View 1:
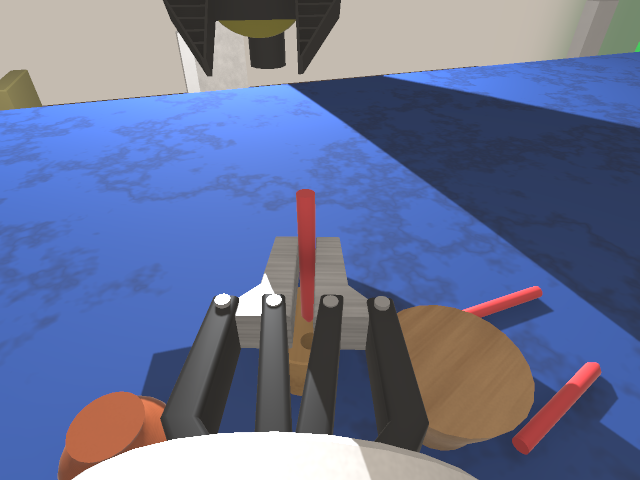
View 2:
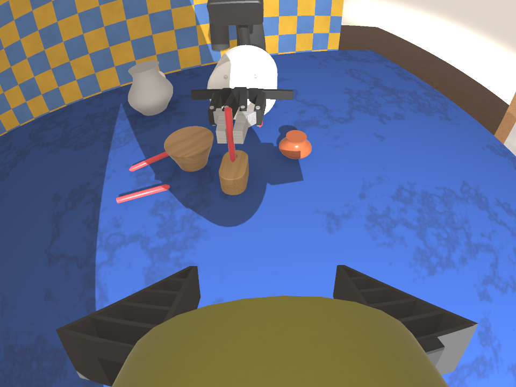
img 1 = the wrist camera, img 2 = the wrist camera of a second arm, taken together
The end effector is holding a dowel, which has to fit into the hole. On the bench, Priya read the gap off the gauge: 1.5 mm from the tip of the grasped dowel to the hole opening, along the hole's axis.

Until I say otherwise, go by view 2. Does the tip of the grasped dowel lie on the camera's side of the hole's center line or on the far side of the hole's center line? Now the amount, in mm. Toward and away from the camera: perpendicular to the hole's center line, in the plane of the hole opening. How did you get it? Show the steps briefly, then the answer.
View 2: lower end at [233, 161], hole at [233, 156]
View 1: lower end at [309, 320], hole at [310, 340]
Let g be the gap along the axis, d the offset away from view 2's camera, and s the offset to the right in view 2
s ≈ -0.9 mm
In view 2 it looks -5.2 mm out along the axis: 0.76 g + 0.64 d = -5.2
In view 1 it looks 8.6 mm out along the axis: 0.63 g - 0.76 d - 0.13 s = 8.6
Solving: g = 1.5 mm, d = -9.9 mm
Final answer: Camera's side, 9.9 mm
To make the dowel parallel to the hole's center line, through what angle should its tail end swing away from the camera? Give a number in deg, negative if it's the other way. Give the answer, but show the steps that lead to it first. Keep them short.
If it were straight, the dowel would be seen about 49° from end-on
It's seen about 48° from end-on
Its tail end leans 49 - 48 = 1° towards the camera, so its lower end points away from the camera
Final answer: 1
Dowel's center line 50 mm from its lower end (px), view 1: [306, 222]
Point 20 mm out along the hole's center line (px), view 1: [310, 306]
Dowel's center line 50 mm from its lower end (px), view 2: [228, 120]
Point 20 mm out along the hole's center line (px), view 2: [231, 140]
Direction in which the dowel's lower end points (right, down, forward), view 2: [0.01, 0.65, 0.76]
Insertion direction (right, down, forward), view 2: [0.02, 0.66, 0.75]
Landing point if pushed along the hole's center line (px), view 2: [233, 162]
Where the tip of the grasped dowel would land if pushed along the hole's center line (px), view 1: [309, 322]
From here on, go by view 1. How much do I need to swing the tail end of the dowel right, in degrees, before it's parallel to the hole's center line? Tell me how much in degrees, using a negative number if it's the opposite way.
1
